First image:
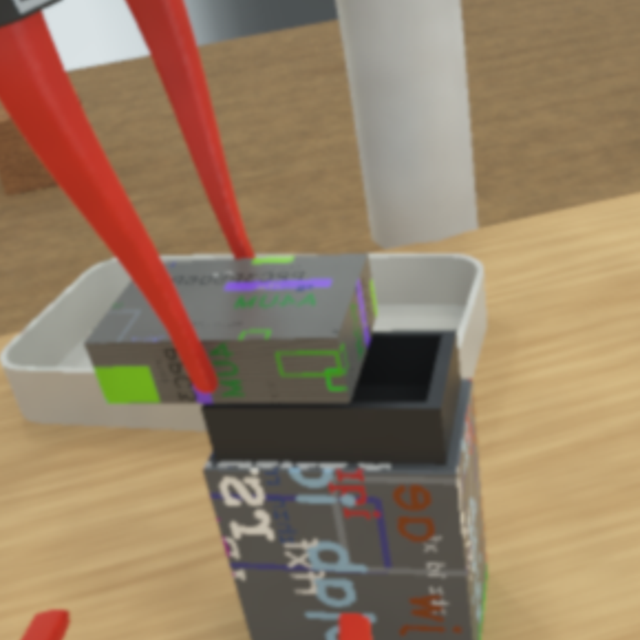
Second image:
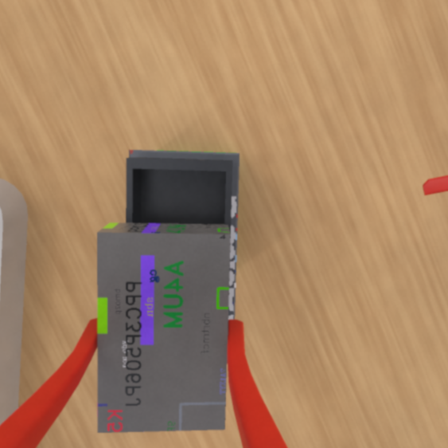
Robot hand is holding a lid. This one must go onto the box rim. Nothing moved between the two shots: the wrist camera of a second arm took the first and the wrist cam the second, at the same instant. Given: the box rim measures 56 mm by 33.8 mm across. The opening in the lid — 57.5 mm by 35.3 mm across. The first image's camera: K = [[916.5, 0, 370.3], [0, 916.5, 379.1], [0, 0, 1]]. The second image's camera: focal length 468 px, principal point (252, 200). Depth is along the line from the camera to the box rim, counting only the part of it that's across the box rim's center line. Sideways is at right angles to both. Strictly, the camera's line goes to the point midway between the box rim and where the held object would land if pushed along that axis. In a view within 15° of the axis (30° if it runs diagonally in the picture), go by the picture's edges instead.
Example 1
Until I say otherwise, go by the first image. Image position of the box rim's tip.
(333, 367)

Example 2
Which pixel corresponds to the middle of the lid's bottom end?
(247, 358)

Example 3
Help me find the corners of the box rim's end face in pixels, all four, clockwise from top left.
(243, 333), (456, 329), (440, 408), (200, 407)

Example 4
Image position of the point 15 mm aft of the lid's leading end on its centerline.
(233, 306)

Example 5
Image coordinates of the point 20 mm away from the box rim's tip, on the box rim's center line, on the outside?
(320, 293)

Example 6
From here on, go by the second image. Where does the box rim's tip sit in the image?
(178, 245)

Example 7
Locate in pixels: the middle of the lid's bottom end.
(168, 313)

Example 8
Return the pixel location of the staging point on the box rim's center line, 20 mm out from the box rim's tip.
(170, 259)

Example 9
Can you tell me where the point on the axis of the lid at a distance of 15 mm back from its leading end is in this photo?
(164, 331)

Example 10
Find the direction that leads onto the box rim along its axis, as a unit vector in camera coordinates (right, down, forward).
[-0.05, -0.10, 0.99]

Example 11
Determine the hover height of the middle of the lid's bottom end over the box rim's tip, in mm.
1 mm

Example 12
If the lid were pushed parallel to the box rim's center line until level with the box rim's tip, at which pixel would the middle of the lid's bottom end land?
(169, 312)

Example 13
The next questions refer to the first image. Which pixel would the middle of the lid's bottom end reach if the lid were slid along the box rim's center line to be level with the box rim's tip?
(248, 362)

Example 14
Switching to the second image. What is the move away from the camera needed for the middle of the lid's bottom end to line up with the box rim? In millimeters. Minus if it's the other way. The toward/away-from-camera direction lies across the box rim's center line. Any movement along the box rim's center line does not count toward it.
-22

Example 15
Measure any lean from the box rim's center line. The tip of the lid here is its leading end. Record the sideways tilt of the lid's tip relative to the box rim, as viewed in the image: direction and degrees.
Left, 2.4°

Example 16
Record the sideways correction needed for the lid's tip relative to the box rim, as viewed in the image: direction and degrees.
Right, 2.4°
